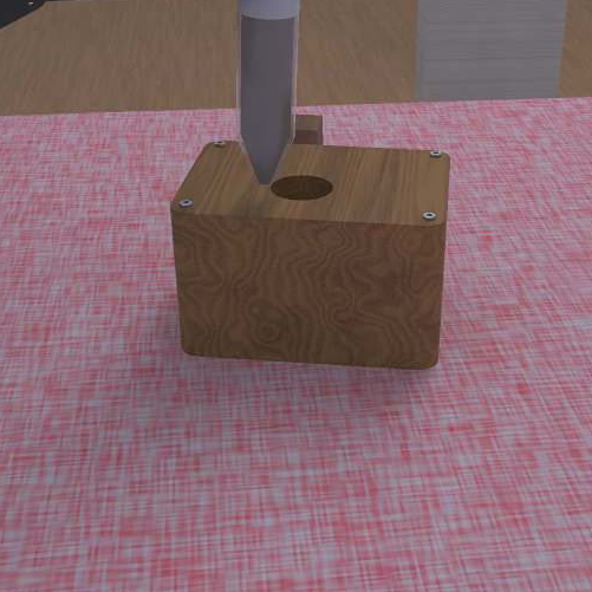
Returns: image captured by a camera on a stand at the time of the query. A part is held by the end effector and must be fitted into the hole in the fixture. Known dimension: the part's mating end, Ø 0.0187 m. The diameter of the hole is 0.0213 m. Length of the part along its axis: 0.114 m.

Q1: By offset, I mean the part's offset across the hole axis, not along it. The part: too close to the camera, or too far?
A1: Too close
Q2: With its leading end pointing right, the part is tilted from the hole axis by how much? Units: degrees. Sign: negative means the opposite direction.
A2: -3
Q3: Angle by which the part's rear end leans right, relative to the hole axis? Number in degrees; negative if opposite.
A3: 3
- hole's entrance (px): (301, 187)
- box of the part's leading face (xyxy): [257, 181, 271, 187]
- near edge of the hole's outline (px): (302, 200)
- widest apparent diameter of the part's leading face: 14 px
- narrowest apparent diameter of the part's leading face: 6 px
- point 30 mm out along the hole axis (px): (300, 101)
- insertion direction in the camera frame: [-0.01, 0.86, 0.51]
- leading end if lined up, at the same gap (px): (301, 173)
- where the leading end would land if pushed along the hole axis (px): (264, 199)
